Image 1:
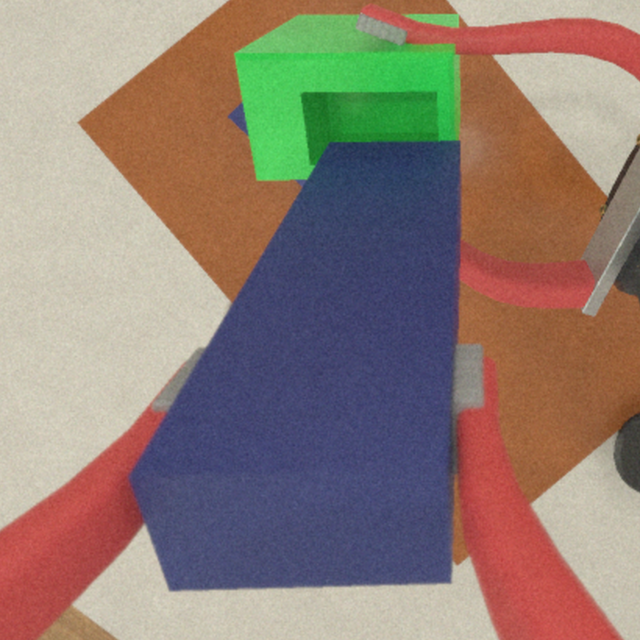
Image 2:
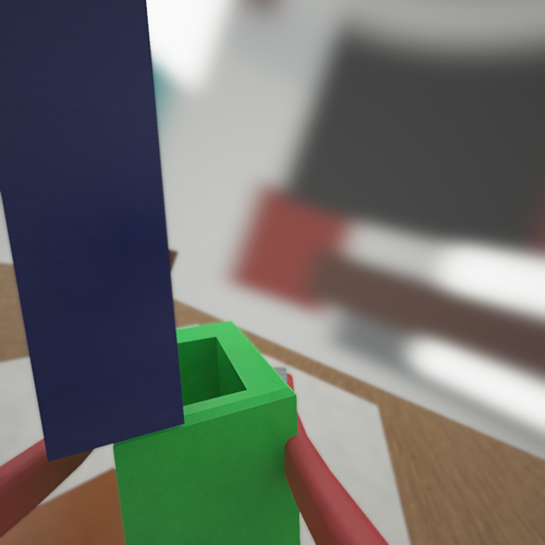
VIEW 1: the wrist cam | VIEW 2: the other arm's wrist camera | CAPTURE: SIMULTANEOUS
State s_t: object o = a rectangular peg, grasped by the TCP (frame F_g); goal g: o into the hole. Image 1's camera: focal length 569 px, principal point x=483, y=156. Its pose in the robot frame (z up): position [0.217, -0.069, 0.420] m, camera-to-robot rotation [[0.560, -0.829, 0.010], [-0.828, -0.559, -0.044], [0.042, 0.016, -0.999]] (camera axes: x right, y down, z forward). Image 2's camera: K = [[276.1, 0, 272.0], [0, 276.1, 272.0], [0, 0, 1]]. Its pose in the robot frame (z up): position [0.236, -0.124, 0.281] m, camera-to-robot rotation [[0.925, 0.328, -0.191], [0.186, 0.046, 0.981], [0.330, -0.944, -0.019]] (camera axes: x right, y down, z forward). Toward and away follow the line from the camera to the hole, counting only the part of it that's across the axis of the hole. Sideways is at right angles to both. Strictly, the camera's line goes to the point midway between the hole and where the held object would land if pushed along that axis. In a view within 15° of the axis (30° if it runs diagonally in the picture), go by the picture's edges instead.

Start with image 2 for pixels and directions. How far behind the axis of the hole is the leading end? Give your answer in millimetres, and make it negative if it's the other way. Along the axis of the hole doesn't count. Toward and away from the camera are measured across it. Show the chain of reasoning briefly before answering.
Image 2: leading end at x=130, y=388, hole at x=189, y=365
Image 1: leading end at x=397, y=175, hole at x=371, y=129
Let g be the gap along the axis, d the offset away from image 2's camera, and s the offset to the right in image 2
s ≈ -15.8 mm
In image 2 it looks -3.1 mm out along the axis: 0.9 g + 0.43 d + 0.04 s = -3.1
In image 1 it looks 13.2 mm across the axis (right is positive): -0.88 d - 0.48 s = 13.2
Solving: g = 0.3 mm, d = -6.4 mm
So: -6.4

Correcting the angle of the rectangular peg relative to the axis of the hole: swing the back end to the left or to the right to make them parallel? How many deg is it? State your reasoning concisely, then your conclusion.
Leading end at x=130, y=388
50 mm back along its center line: x=107, y=191
If it were straight, that would be at x=107, y=191
The difference has a component of 0.1 px to the right
At about 4.89 px/mm, that's 0.1 / 4.89 = 0.0 mm
Its back end leans asin(0.0 / 50) = 0° that way
So: 0°

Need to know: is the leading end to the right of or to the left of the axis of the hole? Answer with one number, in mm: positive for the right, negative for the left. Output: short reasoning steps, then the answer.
Leading end at x=130, y=388, hole at x=189, y=365
Gap along the axis ≈ 0.3 mm
Pushed straight in, it lands at x=131, y=389
Its miss has a component of 61.1 px to the left
Scale that way ≈ 3.86 px/mm
Offset = 61.1 / 3.86 = 15.8 mm
So: -15.8

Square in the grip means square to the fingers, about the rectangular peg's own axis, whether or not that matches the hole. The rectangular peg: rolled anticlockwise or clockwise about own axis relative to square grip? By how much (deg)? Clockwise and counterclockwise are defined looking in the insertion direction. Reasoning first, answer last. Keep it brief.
Across its leading end, its midline runs from x=77, y=400 to x=178, y=378
Square in the fingers, that would run from x=77, y=400 to x=178, y=378
So it's rolled about 0°
So: 0°

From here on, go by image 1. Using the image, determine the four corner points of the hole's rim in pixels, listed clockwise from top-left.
x=300, y=92, x=436, y=91, x=439, y=164, x=310, y=165

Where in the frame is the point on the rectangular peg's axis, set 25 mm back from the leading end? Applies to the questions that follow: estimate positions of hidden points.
x=386, y=214

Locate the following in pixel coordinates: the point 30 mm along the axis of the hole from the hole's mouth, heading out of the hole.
x=352, y=170

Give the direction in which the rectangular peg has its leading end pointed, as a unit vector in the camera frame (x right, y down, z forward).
[-0.02, -0.40, 0.92]

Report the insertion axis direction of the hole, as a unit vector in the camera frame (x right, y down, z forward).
[-0.02, -0.40, 0.92]

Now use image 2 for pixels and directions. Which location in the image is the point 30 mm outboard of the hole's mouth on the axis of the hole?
x=181, y=268

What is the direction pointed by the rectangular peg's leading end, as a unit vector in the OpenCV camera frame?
[0.03, 0.99, 0.15]

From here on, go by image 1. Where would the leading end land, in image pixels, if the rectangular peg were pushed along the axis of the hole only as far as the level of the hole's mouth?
x=397, y=175
